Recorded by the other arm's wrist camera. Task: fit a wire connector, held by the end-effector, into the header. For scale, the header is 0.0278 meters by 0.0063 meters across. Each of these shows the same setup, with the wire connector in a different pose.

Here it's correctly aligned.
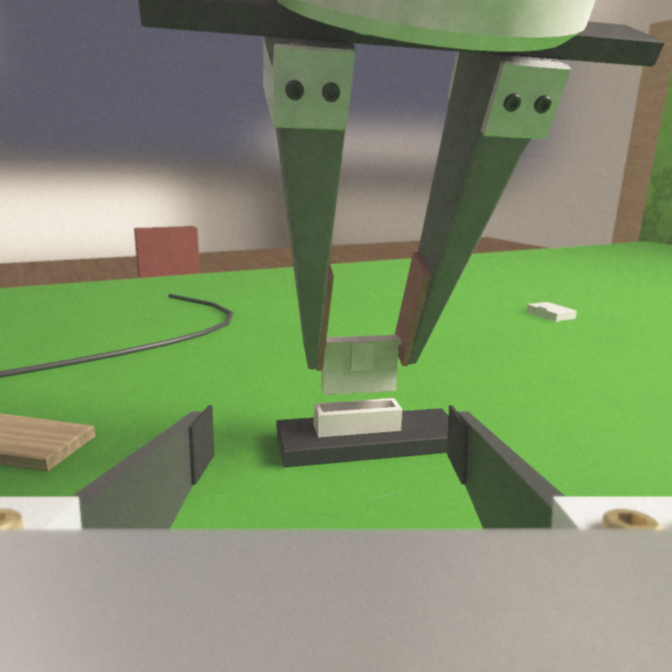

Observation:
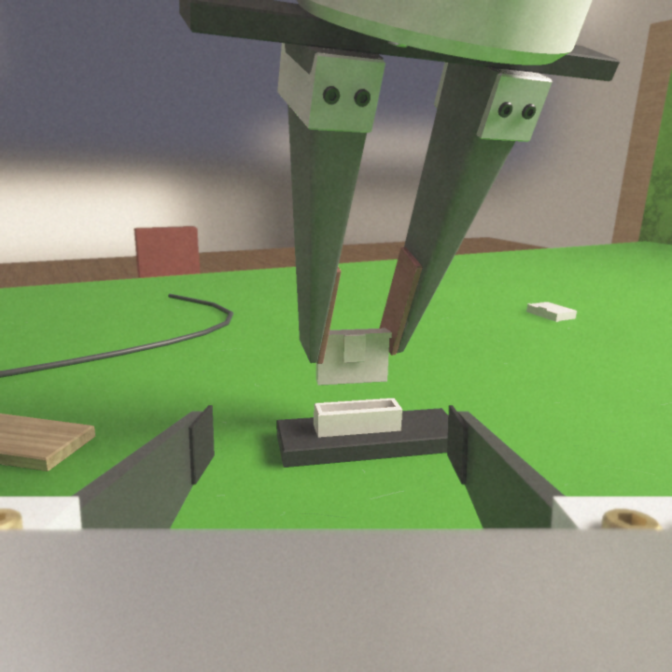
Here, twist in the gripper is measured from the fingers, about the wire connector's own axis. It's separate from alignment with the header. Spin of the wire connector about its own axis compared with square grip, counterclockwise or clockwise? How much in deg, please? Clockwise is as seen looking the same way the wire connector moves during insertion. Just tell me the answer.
Clockwise, 12 degrees

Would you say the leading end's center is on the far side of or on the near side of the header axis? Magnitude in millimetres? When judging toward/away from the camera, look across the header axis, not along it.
Far side, 10.9 mm

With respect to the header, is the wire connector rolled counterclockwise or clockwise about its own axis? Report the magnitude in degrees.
Clockwise, 1 degree
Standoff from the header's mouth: 5.3 mm

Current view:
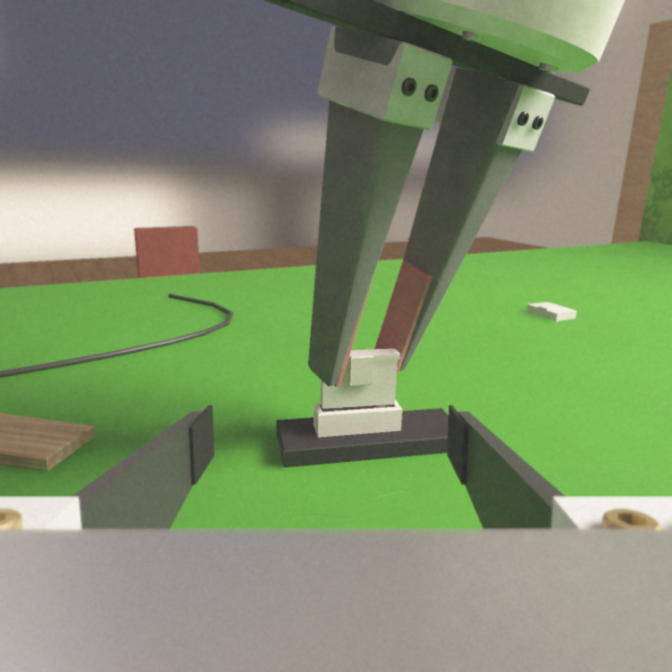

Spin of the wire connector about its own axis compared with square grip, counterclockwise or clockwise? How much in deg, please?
Clockwise, 28 degrees

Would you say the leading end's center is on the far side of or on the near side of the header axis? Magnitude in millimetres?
0.0 mm

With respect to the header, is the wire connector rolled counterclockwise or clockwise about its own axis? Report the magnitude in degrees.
0 degrees
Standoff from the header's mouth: 0.9 mm

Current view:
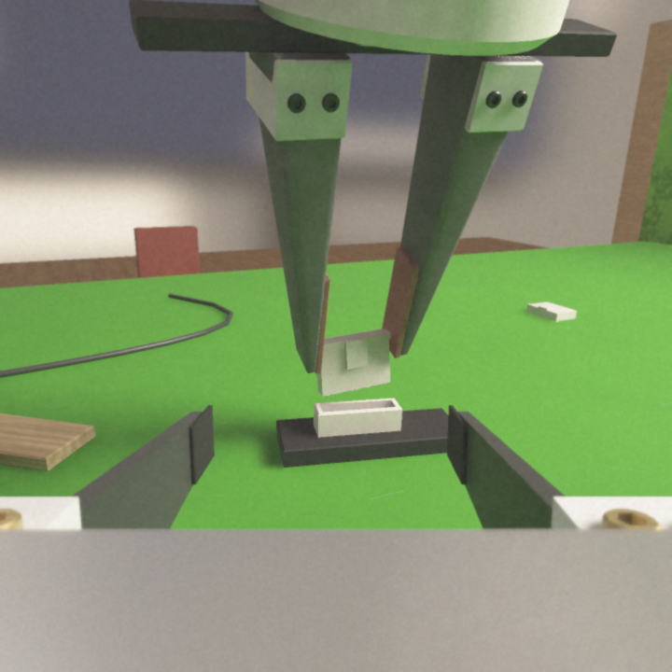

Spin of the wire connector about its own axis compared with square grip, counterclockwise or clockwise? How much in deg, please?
0 degrees

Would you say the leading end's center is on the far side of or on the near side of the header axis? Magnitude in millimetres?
Far side, 4.4 mm

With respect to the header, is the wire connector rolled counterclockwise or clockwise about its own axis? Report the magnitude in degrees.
Counterclockwise, 9 degrees
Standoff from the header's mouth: 5.5 mm

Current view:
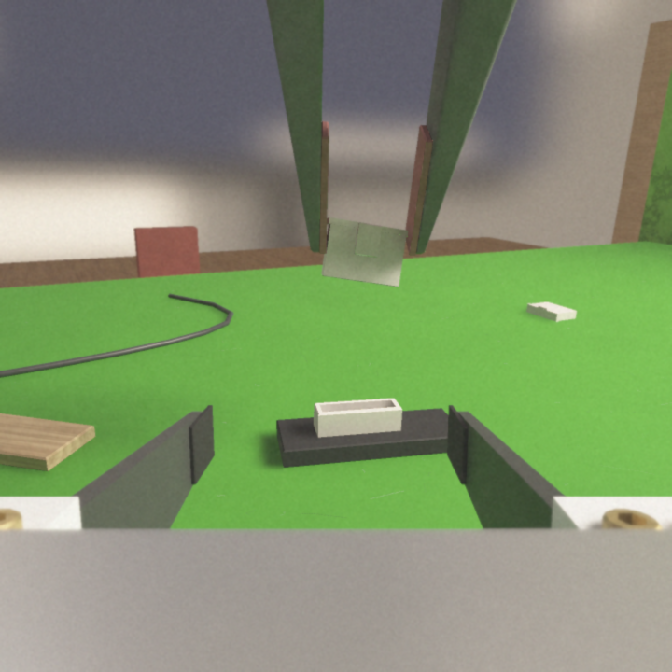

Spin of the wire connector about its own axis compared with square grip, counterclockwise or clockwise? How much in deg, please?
Counterclockwise, 7 degrees

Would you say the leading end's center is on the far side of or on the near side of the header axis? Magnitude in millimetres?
Far side, 4.9 mm

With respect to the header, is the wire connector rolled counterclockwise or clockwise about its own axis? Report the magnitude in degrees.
Clockwise, 3 degrees
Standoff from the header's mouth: 45.7 mm

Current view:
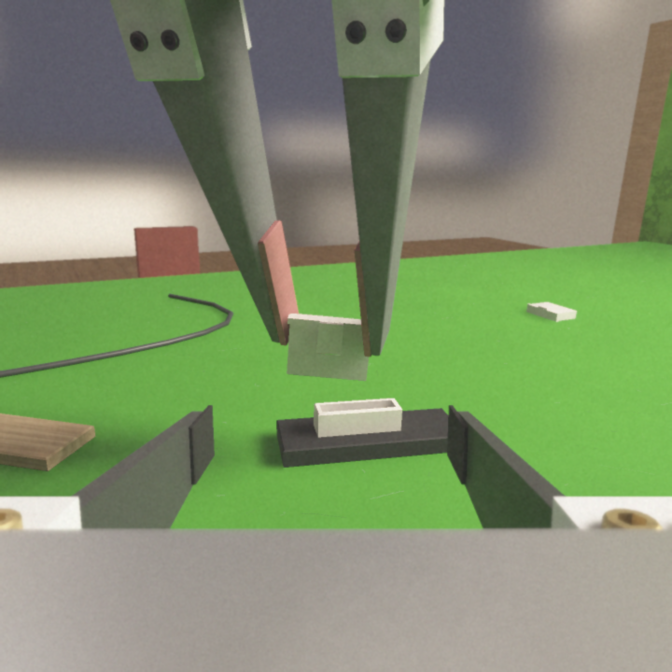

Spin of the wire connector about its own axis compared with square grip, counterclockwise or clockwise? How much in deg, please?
Counterclockwise, 18 degrees

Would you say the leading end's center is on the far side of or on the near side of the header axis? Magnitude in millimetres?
Near side, 10.1 mm

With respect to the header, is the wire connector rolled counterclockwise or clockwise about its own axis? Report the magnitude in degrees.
Clockwise, 12 degrees
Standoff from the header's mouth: 15.9 mm

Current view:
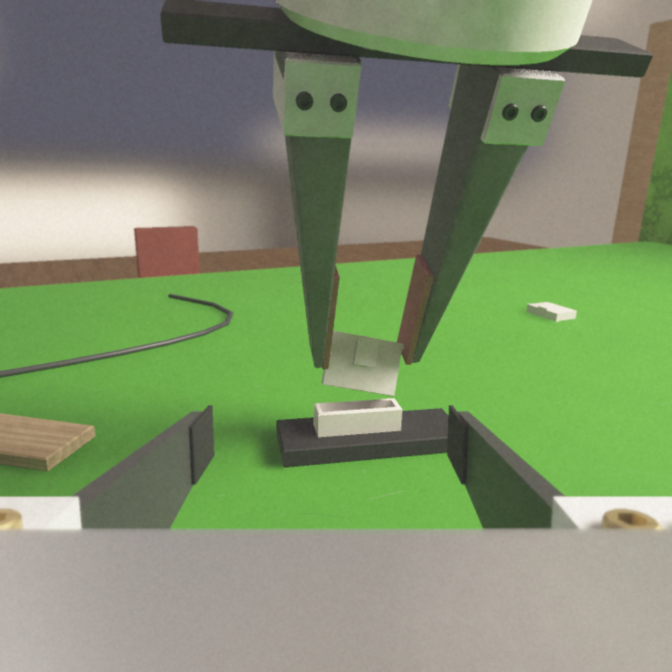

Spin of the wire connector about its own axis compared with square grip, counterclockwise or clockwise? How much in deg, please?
Clockwise, 1 degree

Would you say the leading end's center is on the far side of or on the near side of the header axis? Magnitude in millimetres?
Far side, 2.3 mm

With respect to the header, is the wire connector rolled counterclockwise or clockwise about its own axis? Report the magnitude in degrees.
Clockwise, 3 degrees
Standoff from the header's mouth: 5.4 mm

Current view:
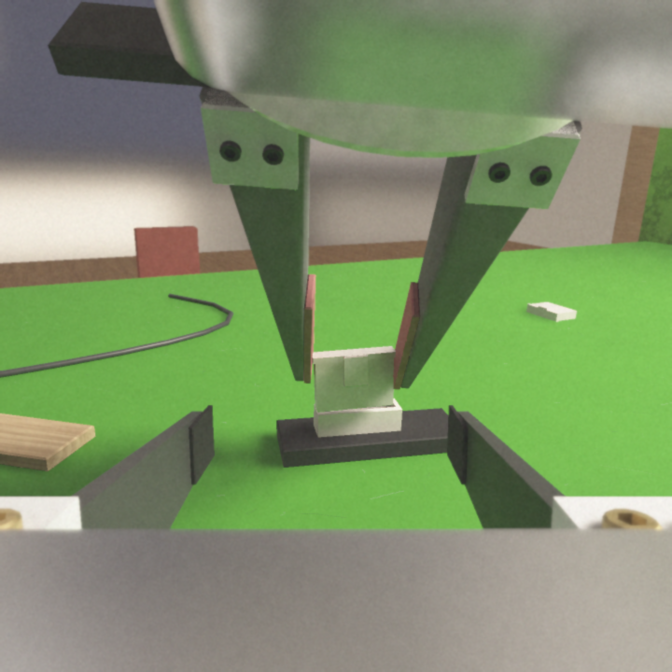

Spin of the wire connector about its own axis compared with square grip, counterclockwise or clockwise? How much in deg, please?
Counterclockwise, 11 degrees

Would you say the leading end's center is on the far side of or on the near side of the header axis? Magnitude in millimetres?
Near side, 9.2 mm

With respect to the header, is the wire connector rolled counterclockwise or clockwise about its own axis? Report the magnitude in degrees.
Clockwise, 2 degrees
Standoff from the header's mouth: 4.3 mm
